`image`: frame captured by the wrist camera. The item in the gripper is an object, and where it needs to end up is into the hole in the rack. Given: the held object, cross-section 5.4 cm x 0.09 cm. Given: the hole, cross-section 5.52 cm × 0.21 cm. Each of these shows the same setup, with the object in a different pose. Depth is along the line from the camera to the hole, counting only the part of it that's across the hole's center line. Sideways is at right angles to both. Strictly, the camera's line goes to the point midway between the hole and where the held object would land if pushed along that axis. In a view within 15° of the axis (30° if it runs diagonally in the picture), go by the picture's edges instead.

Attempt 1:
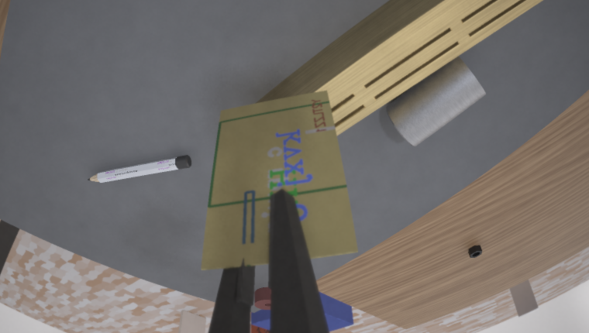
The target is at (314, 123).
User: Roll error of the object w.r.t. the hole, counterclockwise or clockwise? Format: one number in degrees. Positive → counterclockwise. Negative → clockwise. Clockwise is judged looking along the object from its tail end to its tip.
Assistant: -31
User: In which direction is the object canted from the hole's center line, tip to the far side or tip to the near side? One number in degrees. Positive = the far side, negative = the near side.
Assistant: -4
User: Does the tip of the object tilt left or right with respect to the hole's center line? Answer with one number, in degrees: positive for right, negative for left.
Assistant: 0
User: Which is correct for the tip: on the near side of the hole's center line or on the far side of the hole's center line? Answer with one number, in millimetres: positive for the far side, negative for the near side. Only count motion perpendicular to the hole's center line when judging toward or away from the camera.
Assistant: -24
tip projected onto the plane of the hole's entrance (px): (272, 89)
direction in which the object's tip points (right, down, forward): [-0.03, -0.77, 0.64]
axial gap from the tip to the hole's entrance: 10 mm

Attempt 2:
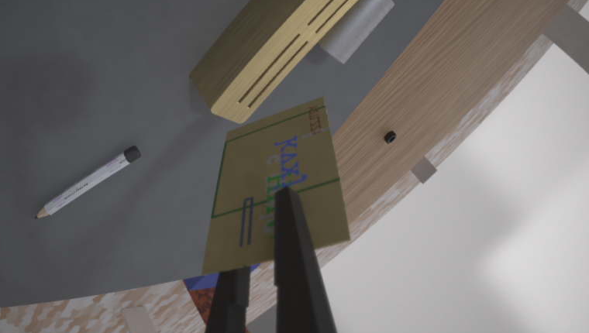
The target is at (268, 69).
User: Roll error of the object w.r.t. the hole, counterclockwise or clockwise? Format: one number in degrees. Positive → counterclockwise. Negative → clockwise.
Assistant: -20
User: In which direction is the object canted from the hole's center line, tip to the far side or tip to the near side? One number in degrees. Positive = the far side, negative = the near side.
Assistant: 29
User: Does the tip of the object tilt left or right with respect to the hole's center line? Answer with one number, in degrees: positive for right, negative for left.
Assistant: 19
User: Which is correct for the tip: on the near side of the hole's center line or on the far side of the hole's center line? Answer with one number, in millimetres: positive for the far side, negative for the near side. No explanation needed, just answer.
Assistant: -10
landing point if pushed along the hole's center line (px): (242, 76)
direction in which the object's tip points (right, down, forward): [0.00, -0.68, 0.73]
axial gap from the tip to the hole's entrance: 35 mm

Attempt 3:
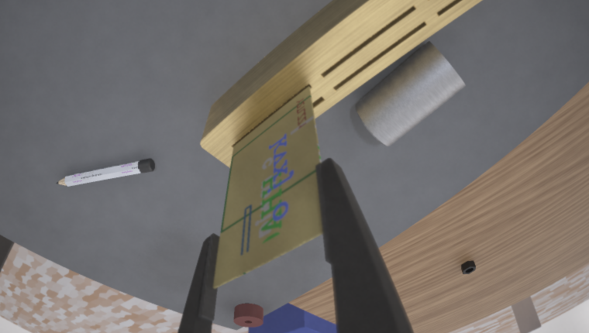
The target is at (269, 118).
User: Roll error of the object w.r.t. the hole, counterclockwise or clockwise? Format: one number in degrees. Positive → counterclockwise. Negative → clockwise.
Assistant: 0
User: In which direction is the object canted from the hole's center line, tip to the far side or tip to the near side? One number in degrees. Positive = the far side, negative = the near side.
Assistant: 0
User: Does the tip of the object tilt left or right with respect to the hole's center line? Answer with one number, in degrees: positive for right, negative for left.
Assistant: 0
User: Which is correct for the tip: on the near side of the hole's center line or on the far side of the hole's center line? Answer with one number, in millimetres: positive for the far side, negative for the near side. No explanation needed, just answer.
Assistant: 0
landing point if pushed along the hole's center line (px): (269, 118)
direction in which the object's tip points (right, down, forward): [0.00, -0.68, 0.73]
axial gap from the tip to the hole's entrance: 0 mm

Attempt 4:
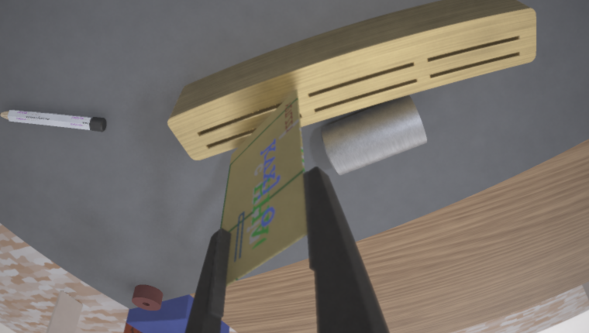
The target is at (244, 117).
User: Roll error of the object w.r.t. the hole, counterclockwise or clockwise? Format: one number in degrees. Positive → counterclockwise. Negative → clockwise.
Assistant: 28
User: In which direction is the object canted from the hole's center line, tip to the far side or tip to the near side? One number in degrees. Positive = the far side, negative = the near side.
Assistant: 0
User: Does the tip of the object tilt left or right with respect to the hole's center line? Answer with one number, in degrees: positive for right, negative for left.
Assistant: 0
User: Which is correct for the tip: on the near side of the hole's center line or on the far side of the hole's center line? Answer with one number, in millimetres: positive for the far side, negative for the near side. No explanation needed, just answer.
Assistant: 2
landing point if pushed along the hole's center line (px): (262, 122)
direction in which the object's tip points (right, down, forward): [0.00, -0.68, 0.73]
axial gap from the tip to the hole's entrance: 1 mm

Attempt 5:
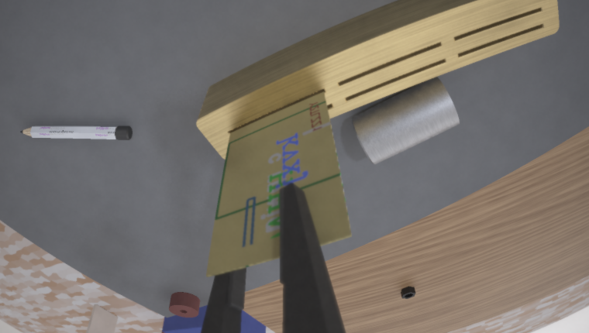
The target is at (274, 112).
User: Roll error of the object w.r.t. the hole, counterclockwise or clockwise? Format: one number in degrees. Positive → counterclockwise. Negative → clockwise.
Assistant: 0
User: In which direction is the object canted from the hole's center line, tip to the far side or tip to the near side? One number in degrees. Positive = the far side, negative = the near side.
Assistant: 0
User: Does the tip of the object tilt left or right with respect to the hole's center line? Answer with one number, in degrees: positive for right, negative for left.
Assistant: 0
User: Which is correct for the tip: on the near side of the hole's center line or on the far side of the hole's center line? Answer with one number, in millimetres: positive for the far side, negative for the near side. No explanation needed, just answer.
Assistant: 0
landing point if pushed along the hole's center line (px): (275, 113)
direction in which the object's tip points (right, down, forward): [0.00, -0.69, 0.73]
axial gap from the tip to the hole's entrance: 0 mm

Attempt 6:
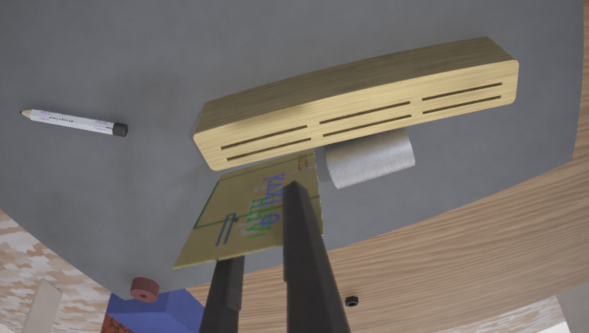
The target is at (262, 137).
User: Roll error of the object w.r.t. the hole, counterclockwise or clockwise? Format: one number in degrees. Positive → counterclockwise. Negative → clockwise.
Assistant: 1
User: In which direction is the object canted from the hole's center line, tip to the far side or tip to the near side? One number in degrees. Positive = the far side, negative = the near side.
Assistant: 20
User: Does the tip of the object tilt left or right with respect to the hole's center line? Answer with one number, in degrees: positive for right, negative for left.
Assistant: 5
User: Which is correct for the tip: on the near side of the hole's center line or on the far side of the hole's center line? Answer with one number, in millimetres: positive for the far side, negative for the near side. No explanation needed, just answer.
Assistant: 0
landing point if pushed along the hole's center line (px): (267, 138)
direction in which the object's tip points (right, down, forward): [0.05, -0.39, 0.92]
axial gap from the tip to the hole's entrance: 22 mm

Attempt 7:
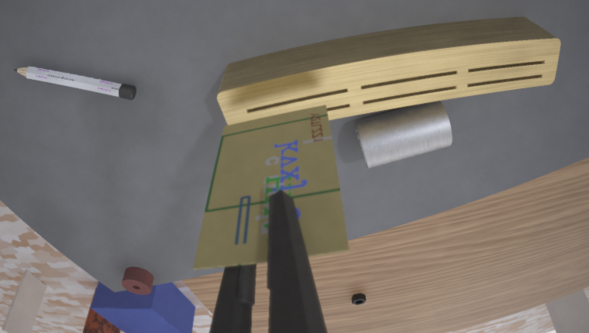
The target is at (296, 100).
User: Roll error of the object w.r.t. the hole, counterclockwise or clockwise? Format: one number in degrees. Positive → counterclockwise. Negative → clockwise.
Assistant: 0
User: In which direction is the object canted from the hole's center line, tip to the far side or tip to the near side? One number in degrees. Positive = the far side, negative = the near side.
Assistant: 0
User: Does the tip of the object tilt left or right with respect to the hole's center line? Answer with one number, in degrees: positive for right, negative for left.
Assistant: 1
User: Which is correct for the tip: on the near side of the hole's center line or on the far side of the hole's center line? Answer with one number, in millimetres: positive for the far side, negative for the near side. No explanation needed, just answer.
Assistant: 2
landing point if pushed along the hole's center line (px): (274, 105)
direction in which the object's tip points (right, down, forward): [0.02, -0.69, 0.73]
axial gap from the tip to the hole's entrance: 10 mm

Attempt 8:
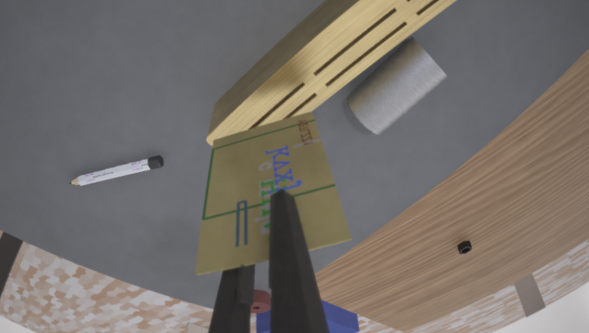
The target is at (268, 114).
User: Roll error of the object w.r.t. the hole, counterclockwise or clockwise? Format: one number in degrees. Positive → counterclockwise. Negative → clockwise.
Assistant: -29
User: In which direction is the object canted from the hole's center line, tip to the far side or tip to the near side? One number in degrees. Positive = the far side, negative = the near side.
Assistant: 6
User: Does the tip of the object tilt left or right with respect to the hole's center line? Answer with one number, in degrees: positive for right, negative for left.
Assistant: -2
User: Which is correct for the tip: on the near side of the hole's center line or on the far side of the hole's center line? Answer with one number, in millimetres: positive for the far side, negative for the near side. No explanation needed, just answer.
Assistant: -4
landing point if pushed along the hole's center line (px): (262, 108)
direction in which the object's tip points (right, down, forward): [-0.07, -0.62, 0.78]
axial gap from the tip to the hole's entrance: 17 mm
